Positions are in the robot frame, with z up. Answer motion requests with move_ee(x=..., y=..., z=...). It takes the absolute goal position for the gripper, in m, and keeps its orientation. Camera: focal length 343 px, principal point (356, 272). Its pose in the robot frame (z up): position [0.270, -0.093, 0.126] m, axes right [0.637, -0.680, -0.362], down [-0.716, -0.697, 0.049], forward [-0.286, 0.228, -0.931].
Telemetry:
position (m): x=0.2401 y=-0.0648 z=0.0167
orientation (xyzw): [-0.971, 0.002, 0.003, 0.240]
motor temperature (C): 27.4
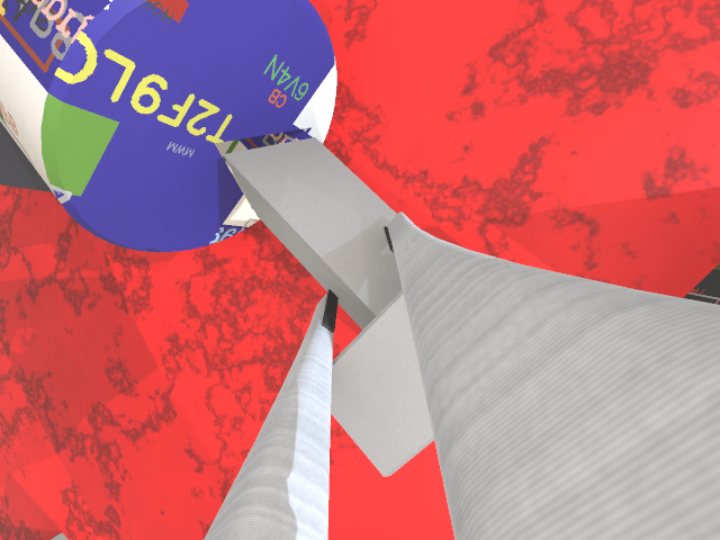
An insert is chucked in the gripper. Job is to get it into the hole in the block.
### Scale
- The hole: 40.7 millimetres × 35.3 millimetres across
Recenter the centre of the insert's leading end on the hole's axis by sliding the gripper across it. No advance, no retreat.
move_ee(x=0.2413, y=-0.0648, z=0.0176)

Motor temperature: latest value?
27.4 C
